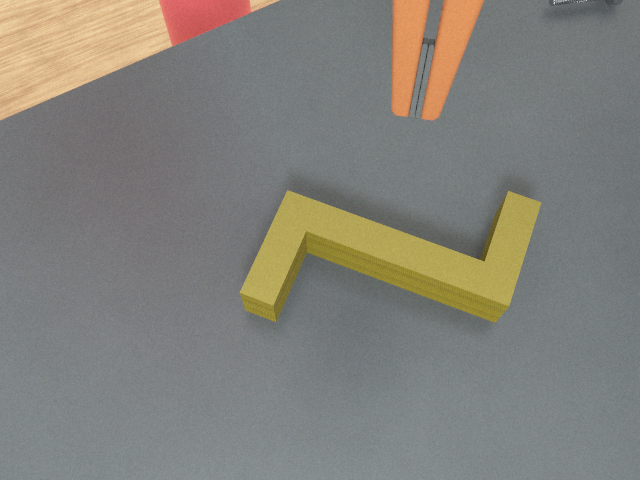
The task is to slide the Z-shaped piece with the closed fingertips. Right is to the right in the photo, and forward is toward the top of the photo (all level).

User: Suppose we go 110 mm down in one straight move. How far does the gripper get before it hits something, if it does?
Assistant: All the way
